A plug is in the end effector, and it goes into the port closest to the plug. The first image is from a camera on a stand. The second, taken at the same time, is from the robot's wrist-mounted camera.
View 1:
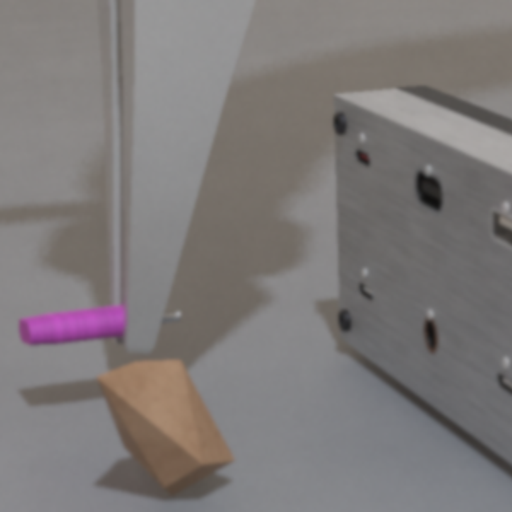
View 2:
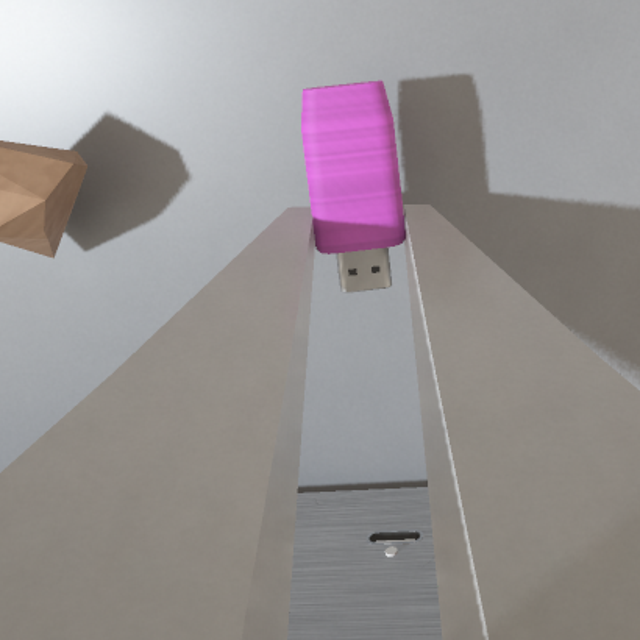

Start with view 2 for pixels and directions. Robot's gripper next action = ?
Twist the plug 9 degrees clockwise, as seen from its rear end. Then slide it straight in.
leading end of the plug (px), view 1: (175, 314)
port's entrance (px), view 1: (365, 291)
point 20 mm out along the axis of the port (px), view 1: (278, 302)
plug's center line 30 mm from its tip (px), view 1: (37, 330)
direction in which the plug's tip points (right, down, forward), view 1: [0.95, -0.12, 0.30]
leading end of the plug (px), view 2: (366, 288)
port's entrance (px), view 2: (394, 537)
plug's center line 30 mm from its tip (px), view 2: (344, 102)
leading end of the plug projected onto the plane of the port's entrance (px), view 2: (395, 537)
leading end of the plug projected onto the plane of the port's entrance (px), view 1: (365, 291)
